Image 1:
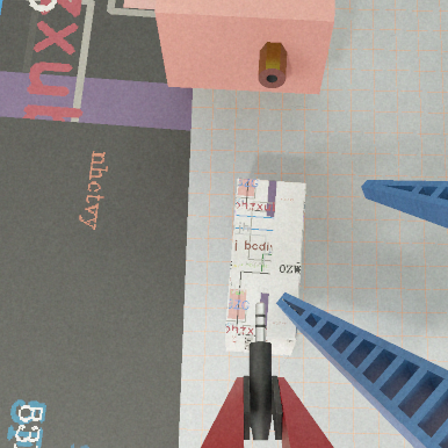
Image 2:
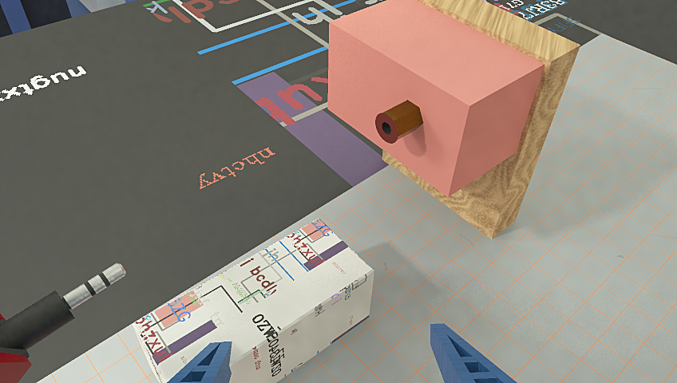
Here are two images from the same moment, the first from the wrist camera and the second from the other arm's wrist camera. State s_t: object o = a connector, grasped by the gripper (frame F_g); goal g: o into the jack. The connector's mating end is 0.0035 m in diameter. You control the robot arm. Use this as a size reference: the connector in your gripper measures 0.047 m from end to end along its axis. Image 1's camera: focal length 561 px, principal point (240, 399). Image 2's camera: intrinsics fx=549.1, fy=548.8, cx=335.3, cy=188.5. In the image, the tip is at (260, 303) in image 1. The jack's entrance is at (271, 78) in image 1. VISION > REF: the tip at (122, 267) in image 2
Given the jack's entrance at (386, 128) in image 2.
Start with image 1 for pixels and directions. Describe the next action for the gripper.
Swing the connector's tail end 3 deg left and 4 deg toward the camera, pivoting on its tip. Then slide it straight in.
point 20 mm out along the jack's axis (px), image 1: (269, 128)
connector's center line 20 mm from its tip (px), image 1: (260, 361)
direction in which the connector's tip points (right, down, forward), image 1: [0.00, -1.00, 0.09]
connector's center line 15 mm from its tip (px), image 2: (61, 307)
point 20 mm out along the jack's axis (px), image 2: (336, 154)
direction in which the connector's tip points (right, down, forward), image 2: [0.73, -0.51, 0.46]
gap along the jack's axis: 84.8 mm
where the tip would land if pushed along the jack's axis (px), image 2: (386, 128)
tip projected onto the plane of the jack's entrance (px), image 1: (271, 78)
